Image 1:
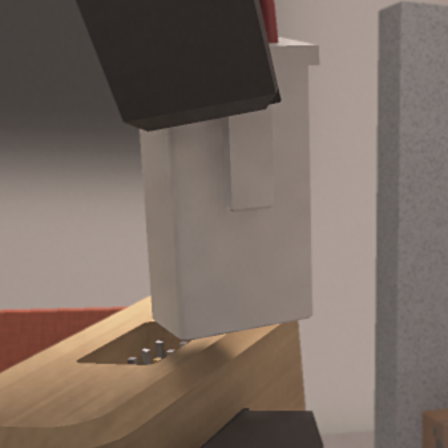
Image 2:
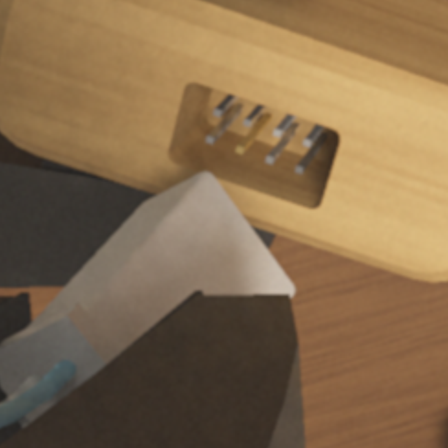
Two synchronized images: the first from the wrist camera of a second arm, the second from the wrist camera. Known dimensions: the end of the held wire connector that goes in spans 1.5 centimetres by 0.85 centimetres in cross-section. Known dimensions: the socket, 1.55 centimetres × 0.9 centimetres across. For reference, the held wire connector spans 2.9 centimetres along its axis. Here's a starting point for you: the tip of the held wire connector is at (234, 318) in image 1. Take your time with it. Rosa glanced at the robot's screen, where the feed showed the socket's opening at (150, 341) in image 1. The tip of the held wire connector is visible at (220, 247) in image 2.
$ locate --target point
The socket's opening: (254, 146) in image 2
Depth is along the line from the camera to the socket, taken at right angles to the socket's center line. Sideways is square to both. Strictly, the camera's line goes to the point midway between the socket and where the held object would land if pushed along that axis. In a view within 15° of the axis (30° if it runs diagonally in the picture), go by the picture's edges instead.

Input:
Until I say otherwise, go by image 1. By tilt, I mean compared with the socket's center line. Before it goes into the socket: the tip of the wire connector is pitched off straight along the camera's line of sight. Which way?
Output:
Away from the lens

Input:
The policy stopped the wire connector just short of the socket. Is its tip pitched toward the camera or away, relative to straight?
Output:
Its tip is pitched away from the camera.

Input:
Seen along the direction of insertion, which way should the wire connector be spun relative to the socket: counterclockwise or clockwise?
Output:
It should be spun counterclockwise.

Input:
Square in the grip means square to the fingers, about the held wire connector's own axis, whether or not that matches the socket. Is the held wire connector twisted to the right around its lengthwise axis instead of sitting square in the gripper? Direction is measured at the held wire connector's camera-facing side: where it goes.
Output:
yes

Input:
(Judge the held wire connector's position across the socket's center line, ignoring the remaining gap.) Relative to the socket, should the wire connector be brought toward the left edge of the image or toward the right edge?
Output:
It should be brought toward the left edge.

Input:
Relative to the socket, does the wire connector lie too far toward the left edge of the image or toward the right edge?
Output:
It lies too far toward the right edge.

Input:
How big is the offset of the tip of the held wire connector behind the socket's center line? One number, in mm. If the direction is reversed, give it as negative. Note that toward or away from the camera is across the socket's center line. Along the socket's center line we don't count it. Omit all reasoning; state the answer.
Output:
-4.7
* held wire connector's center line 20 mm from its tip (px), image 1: (226, 134)
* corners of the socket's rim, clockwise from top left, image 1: (71, 362), (147, 320), (219, 322), (152, 365)
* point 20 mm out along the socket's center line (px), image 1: (127, 160)
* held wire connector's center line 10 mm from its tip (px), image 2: (181, 298)
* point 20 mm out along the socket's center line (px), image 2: (186, 228)
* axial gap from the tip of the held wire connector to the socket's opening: 2.9 mm
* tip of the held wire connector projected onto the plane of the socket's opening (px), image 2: (229, 236)
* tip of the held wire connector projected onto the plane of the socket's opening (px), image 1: (236, 344)

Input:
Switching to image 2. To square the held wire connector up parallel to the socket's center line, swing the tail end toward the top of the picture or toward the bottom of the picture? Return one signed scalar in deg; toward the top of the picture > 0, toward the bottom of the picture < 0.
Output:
3

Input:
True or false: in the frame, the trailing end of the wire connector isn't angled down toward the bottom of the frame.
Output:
False
